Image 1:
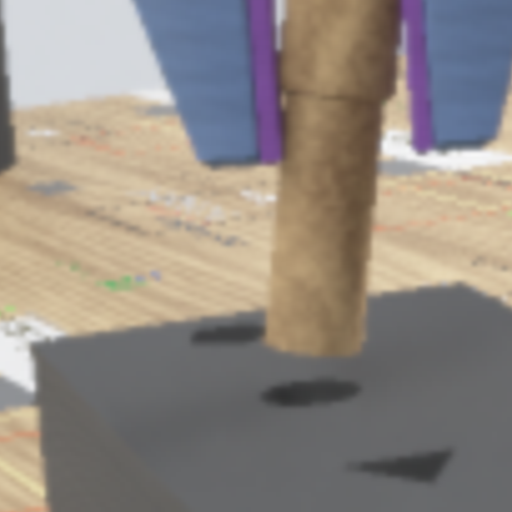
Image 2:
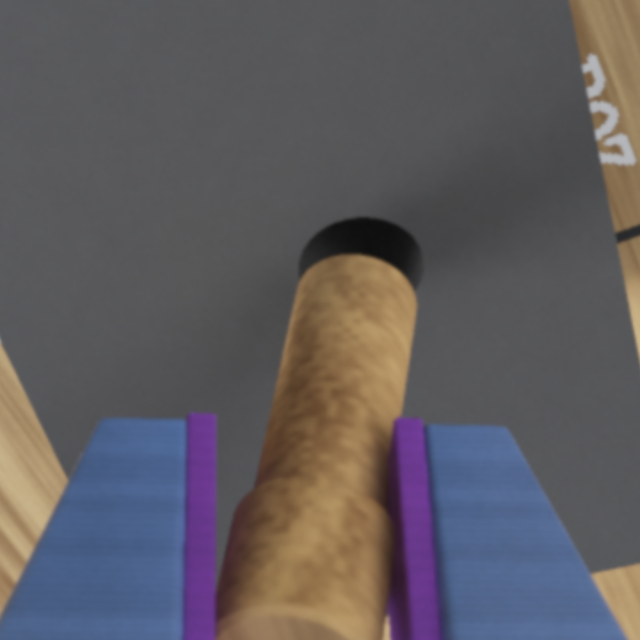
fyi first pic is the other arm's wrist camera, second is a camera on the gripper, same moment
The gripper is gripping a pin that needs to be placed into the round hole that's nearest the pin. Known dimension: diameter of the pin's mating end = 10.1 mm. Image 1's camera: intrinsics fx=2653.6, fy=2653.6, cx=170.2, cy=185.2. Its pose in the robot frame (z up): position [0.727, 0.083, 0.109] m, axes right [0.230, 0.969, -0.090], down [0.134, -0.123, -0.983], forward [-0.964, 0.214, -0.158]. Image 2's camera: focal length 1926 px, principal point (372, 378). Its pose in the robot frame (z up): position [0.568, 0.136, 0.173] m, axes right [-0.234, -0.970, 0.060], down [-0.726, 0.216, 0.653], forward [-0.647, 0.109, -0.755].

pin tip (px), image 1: (312, 345)
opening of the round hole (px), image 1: (310, 392)
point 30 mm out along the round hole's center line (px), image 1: (286, 106)
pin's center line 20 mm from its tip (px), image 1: (330, 153)
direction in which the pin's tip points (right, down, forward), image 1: [-0.08, 0.99, 0.13]
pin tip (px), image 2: (356, 302)
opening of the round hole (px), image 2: (361, 268)
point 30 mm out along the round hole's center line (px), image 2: (384, 516)
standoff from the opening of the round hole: 5 mm
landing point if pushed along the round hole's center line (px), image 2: (353, 265)
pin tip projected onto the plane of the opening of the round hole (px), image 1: (316, 392)
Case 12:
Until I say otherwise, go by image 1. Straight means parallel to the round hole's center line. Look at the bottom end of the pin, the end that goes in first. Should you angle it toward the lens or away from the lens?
away
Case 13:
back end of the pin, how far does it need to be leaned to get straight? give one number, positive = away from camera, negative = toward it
-1.8°
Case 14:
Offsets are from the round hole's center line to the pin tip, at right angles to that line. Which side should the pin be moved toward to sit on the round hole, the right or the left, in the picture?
left
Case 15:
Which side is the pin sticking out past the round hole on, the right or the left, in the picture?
right
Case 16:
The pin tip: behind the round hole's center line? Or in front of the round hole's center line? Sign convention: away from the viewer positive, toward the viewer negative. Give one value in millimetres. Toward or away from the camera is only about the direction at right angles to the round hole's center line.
0
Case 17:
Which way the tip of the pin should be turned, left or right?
It should be turned to the right.
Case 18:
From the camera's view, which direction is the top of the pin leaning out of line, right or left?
Right
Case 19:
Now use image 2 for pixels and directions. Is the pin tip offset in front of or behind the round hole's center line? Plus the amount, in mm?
0 mm
